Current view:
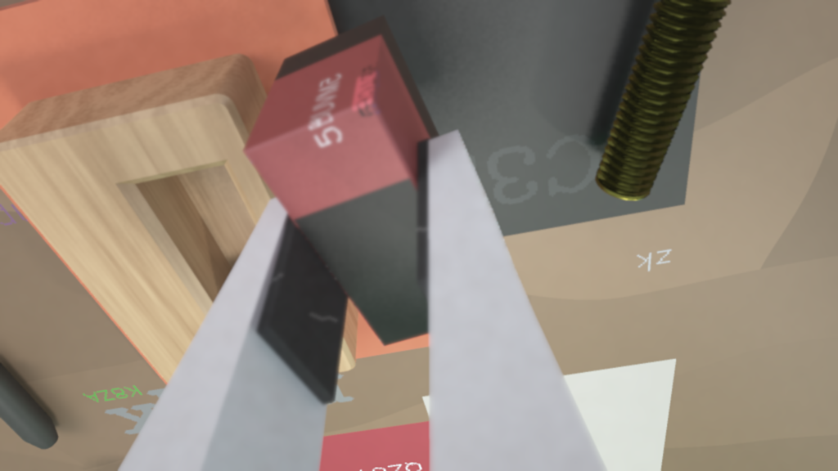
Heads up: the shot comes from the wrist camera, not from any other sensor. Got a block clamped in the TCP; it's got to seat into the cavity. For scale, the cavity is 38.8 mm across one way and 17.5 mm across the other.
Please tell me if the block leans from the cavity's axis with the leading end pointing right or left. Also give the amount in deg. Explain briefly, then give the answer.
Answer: Leading end at [387, 139]
20 mm back along its center line: [381, 211]
If it were straight, that would be at [386, 212]
The difference has a component of 5.0 px left
At about 7.07 px/mm, that's 5.0 / 7.07 = 0.7 mm
Its tail end leans asin(0.7 / 20) = 2° that way, so its leading end points right
Answer: Right, 2°
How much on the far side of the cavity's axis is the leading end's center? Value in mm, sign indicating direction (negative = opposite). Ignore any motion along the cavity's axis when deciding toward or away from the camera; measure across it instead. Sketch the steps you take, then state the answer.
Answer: Leading end at [387, 139], cavity at [222, 257]
Gap along the axis ≈ 3.0 mm
Pushed straight in, it lands at [387, 130]
Its miss has a component of 158.5 px to the near side
Scale that way ≈ 4.27 px/mm
Offset = 158.5 / 4.27 = 37.1 mm
Answer: -37.1
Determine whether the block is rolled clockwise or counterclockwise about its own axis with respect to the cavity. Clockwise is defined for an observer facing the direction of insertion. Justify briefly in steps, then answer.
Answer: Across its leading end, its midline runs from [343, 156] to [433, 121]
Matched to the cavity, that would run from [339, 148] to [436, 129]
So it's rolled about 11° counterclockwise
Answer: Counterclockwise
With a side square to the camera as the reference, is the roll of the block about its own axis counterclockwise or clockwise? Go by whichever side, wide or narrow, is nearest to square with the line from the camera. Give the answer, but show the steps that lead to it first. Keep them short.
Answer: Across its leading end, its midline runs from [343, 156] to [433, 121]
Square to the camera, that would run from [337, 134] to [436, 143]
So it's rolled about 29° counterclockwise
Answer: Counterclockwise
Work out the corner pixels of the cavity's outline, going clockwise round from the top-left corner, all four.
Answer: [131, 190], [221, 170], [297, 313], [222, 327]
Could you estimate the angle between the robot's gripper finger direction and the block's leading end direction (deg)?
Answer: 0°
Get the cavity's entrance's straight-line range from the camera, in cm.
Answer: 12.2 cm
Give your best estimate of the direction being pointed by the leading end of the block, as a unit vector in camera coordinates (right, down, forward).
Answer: [0.00, -0.63, 0.77]
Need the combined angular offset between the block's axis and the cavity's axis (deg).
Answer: 2°
